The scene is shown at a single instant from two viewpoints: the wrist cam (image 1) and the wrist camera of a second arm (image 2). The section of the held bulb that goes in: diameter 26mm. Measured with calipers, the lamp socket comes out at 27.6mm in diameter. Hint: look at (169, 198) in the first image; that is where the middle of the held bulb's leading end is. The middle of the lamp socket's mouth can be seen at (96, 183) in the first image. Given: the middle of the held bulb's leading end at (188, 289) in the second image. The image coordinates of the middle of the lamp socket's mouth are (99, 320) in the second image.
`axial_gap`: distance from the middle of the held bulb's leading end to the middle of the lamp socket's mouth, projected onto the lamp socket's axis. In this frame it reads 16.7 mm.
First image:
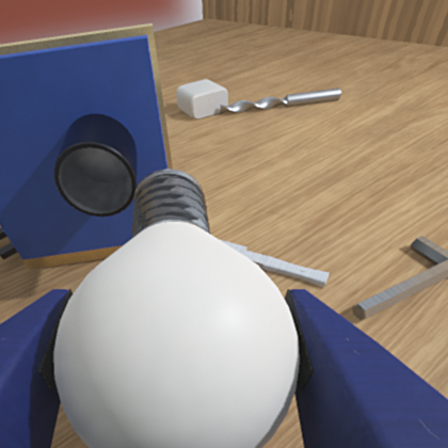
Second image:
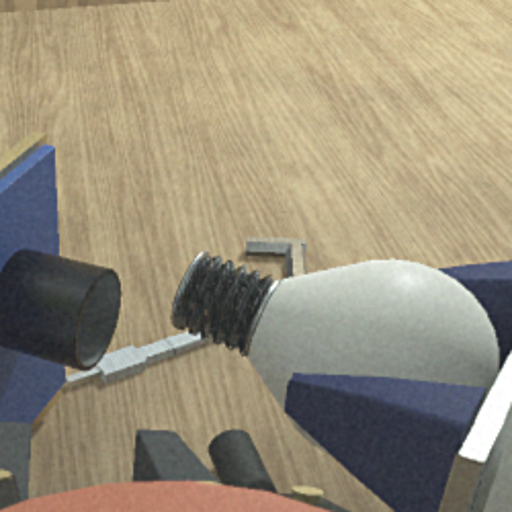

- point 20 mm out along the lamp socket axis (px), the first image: (91, 212)
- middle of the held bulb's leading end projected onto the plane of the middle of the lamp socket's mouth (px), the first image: (166, 176)
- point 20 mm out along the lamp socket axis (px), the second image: (162, 337)
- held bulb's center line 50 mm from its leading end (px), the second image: (346, 351)
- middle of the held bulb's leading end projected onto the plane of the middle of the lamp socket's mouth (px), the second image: (138, 277)
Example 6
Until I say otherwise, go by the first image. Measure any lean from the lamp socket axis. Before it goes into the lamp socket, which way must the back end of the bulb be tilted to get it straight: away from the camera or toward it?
The back end must be tilted 8° toward the camera.
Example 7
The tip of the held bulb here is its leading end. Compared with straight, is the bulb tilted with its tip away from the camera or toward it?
It's tilted with its tip toward the camera.
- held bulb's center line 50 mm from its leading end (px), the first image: (176, 318)
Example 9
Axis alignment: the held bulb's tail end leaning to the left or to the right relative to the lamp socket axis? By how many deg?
left, 1°
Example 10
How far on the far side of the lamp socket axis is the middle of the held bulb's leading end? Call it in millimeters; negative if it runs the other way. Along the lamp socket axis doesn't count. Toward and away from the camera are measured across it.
-6
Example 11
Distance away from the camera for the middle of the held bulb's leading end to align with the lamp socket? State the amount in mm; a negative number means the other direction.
6
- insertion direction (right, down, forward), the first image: [-0.11, -0.75, 0.65]
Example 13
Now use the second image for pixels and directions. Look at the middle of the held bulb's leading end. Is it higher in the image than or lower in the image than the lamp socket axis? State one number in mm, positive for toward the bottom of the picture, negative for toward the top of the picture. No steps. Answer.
-16
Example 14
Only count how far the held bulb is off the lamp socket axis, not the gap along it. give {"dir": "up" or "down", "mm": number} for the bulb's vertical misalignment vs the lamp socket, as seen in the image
{"dir": "up", "mm": 16}
